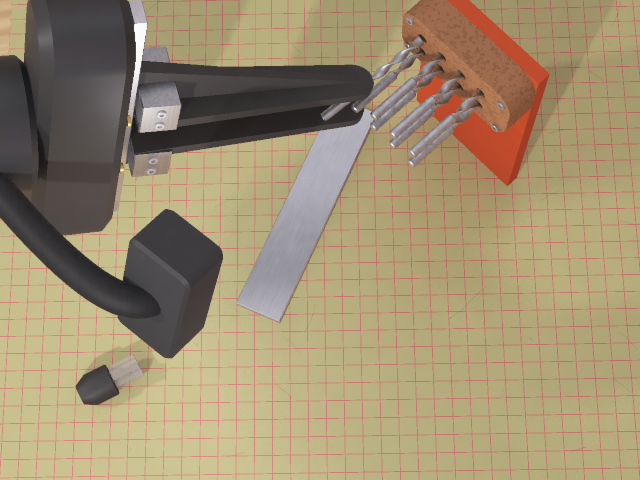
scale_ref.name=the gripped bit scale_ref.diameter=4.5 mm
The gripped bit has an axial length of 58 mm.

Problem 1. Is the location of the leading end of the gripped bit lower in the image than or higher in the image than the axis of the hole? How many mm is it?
0 mm

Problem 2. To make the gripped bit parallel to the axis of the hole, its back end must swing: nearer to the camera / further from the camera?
nearer

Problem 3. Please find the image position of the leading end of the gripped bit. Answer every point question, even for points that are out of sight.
x=421, y=40

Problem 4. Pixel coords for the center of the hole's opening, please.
x=422, y=39

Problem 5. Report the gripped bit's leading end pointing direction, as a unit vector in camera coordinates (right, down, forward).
[0.78, -0.62, -0.02]

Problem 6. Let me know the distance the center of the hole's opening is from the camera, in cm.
65.0 cm

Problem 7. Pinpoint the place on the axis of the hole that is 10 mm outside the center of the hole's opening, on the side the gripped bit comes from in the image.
x=406, y=52

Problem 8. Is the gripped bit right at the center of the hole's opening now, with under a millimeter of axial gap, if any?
yes

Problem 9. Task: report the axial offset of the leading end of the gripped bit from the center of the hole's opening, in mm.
1 mm

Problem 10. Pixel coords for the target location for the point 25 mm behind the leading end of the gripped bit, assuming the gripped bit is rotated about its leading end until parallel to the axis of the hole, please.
x=382, y=74

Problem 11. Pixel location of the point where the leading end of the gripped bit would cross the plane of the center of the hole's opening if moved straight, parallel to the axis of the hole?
x=422, y=39

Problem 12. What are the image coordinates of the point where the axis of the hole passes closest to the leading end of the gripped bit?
x=421, y=40

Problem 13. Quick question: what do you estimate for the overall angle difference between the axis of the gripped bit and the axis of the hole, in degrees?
13°
